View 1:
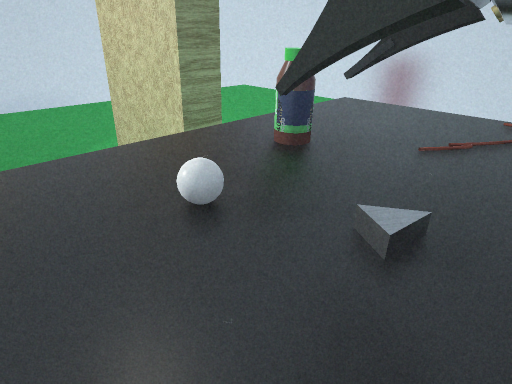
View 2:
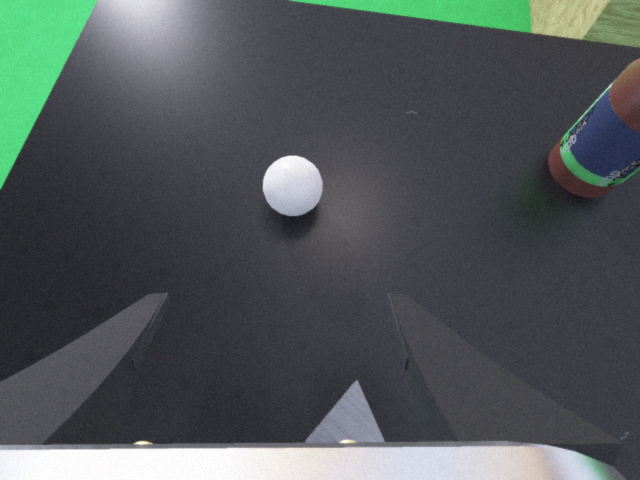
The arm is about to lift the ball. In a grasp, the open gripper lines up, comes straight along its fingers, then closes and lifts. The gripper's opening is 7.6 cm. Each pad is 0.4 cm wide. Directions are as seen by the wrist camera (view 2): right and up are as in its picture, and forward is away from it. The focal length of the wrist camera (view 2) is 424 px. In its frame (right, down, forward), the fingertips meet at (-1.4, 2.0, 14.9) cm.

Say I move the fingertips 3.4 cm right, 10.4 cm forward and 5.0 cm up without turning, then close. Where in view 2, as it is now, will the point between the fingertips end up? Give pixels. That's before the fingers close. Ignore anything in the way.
(352, 190)

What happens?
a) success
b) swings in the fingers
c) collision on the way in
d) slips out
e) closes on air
c

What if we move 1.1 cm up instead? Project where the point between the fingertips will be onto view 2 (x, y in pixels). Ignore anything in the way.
(278, 266)

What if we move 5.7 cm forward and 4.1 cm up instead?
(290, 197)

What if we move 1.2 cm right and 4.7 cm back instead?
(310, 324)

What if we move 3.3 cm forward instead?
(286, 287)
